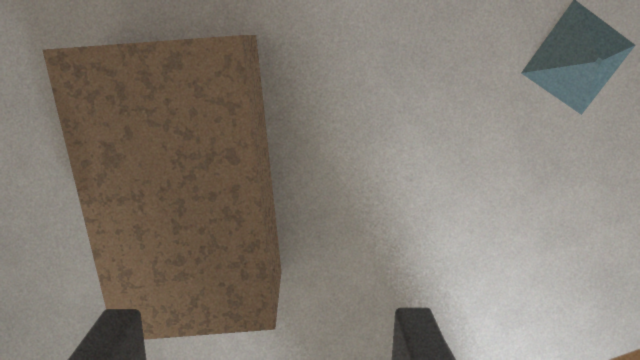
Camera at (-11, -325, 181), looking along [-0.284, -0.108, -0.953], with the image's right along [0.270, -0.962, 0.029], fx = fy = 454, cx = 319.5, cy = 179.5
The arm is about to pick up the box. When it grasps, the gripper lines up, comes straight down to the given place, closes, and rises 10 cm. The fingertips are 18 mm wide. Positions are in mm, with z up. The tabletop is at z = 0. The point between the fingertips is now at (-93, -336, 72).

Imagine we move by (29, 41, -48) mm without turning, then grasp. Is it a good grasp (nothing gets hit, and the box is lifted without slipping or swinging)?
Yes

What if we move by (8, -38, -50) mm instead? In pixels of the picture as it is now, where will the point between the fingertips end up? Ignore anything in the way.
(378, 262)

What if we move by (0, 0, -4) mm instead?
(270, 330)

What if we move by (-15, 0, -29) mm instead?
(266, 321)
